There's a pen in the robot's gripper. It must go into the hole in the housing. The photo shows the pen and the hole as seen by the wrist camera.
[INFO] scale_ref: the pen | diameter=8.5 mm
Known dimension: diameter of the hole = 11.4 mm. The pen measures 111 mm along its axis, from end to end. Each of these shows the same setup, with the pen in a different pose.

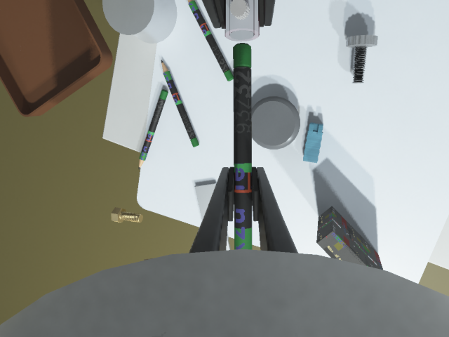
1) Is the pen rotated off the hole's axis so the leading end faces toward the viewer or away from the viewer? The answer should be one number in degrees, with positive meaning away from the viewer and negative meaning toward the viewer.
0
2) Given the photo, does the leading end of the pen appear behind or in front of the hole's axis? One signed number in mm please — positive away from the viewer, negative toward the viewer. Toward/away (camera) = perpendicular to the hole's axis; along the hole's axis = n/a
0.0
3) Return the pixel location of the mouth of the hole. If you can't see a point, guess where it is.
(242, 35)
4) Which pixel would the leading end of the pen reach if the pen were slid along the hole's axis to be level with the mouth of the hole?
(242, 35)

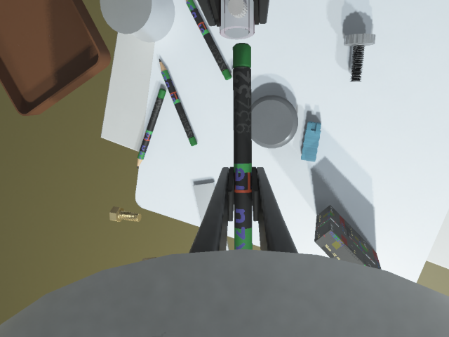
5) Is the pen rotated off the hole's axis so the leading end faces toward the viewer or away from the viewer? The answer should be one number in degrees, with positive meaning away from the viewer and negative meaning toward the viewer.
0
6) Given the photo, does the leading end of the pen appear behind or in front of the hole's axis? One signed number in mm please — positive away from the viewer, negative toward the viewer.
0.1
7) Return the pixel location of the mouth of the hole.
(237, 33)
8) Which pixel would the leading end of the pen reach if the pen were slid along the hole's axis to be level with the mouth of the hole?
(241, 33)

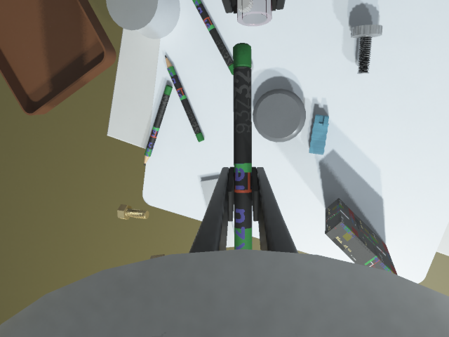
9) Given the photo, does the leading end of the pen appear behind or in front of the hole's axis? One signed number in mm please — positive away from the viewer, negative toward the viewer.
-0.4
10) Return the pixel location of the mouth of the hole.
(254, 19)
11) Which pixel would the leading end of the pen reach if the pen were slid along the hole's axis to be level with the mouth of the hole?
(241, 19)

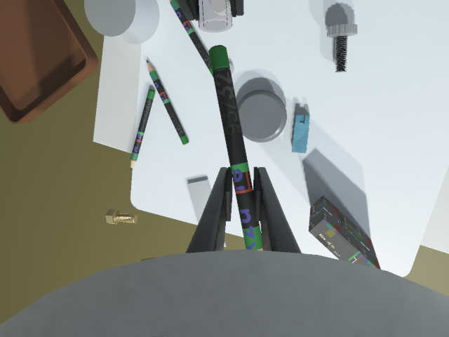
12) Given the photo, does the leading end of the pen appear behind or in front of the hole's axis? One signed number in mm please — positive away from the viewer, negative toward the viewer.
-4.0
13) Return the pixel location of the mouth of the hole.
(215, 26)
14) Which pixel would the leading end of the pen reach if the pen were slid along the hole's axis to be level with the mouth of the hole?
(215, 22)

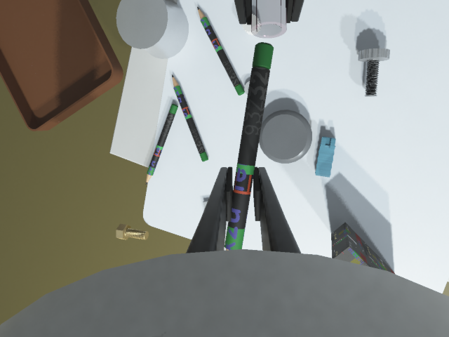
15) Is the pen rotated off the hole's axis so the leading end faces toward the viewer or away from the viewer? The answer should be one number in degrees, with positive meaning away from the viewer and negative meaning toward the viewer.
-8
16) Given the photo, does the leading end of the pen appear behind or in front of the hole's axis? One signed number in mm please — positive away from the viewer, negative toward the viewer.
-1.1
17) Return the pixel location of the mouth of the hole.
(268, 30)
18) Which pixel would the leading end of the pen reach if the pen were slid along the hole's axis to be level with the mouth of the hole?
(264, 29)

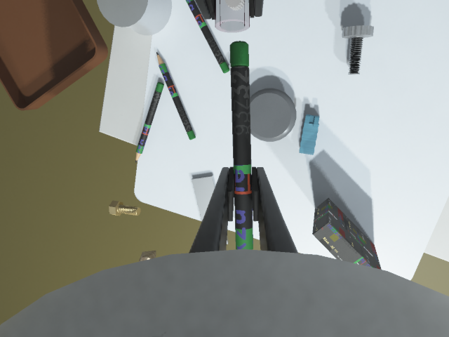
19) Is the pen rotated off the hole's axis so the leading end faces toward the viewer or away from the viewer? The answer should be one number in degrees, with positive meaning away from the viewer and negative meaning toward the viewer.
-3
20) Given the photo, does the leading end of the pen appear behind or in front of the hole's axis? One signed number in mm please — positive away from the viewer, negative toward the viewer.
-4.2
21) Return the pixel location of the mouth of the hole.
(232, 26)
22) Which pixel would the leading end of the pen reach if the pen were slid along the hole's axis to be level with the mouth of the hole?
(238, 22)
